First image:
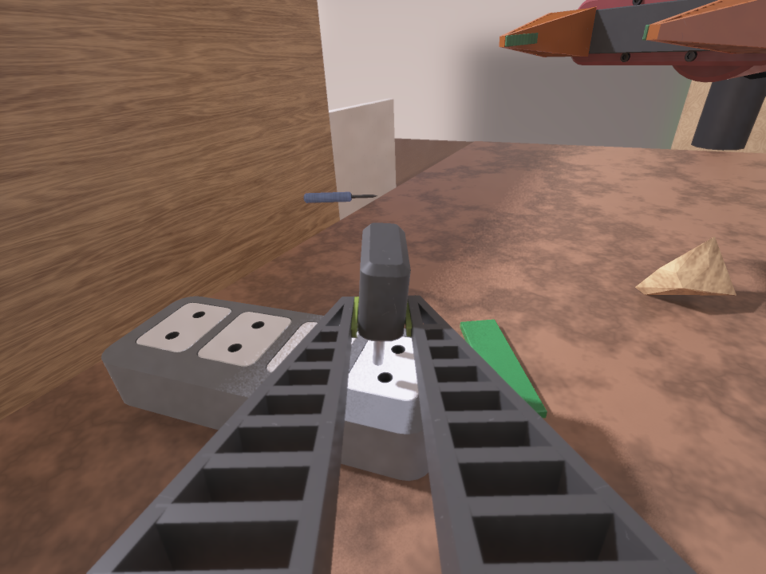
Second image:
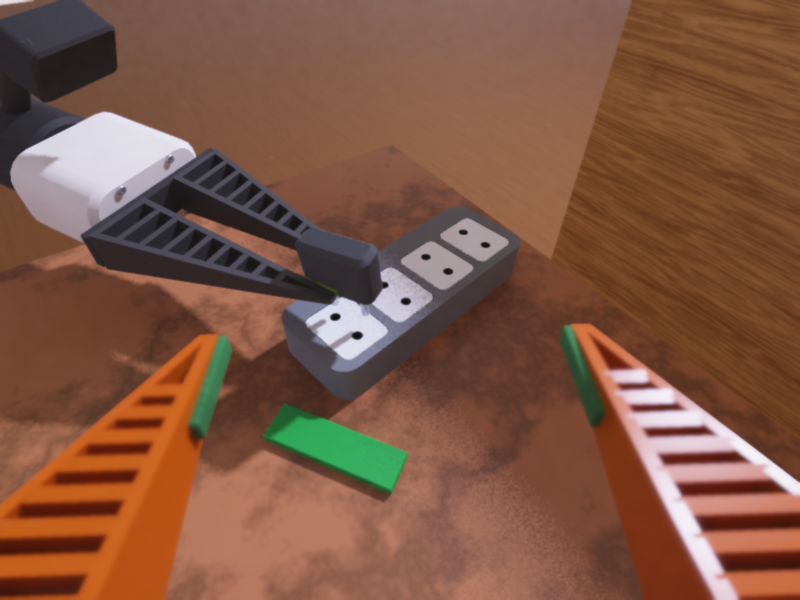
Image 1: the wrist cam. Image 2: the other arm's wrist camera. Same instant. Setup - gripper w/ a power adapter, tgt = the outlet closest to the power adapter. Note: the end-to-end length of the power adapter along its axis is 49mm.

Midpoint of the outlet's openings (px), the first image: (391, 362)
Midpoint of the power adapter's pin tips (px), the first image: (377, 347)
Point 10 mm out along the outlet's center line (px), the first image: (391, 344)
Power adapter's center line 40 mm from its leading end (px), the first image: (383, 264)
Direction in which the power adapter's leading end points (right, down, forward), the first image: [-0.06, 0.85, 0.52]
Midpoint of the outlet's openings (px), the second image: (346, 326)
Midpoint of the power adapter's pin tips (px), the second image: (350, 308)
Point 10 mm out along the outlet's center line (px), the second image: (344, 313)
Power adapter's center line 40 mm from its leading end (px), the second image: (337, 256)
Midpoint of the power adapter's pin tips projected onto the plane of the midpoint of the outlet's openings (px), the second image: (351, 319)
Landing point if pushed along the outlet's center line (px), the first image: (378, 363)
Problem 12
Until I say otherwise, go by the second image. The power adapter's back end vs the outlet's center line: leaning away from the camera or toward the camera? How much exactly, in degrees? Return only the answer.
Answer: Toward, 4°
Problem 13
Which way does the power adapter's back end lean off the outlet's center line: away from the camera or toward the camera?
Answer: Toward
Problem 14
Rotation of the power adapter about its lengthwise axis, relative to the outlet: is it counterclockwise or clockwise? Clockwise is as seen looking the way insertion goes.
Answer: Counterclockwise
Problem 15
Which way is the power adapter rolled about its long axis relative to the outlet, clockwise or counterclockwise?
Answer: Counterclockwise
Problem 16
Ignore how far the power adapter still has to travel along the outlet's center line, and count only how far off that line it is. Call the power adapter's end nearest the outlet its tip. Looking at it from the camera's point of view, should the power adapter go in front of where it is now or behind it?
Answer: front
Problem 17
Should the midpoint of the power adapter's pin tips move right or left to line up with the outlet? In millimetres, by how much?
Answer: Left, 3 mm
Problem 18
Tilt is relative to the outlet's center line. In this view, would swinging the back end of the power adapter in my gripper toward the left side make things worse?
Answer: Yes
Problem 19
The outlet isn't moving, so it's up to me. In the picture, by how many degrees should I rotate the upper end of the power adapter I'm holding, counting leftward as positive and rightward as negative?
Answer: -5°
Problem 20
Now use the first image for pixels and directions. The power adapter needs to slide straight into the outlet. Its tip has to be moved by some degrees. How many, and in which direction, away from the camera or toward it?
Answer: 2 degrees, toward the camera.
